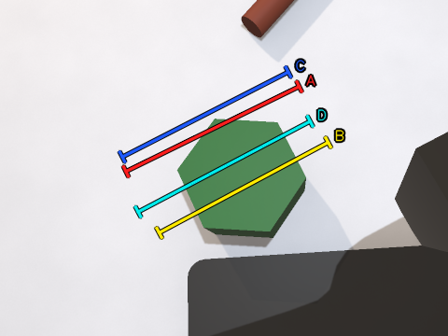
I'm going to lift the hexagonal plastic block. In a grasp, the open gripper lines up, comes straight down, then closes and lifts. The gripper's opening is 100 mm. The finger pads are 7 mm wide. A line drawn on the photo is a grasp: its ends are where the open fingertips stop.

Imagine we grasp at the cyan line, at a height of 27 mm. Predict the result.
It's held firmly, and lifts cleanly.
